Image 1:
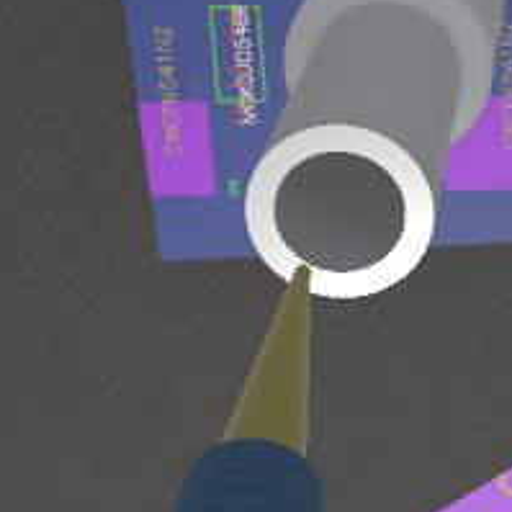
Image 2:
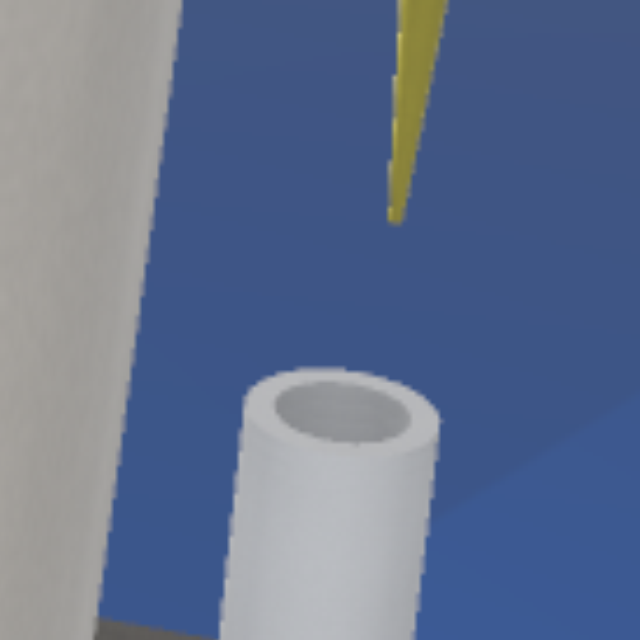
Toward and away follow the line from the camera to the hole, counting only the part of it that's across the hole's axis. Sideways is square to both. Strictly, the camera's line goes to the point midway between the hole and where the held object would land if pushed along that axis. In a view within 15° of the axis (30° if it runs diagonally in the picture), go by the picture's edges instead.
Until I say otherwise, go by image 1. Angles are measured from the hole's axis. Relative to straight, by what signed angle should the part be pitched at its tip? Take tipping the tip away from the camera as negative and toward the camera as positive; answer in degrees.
+5.6°
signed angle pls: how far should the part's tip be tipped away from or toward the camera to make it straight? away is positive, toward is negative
-5.6°
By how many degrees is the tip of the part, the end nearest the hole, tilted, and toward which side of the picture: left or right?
2.6° to the left
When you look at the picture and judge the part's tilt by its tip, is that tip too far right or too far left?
The tip is too far left.
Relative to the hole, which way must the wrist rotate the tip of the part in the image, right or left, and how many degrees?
Right, 2.6 degrees
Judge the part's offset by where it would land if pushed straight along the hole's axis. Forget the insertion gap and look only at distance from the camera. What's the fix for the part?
Move it away from the camera.
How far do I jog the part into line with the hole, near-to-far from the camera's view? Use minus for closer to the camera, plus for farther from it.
+4 mm
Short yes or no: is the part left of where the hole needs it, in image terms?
Yes
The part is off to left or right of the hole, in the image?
Left
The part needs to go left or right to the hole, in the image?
Right
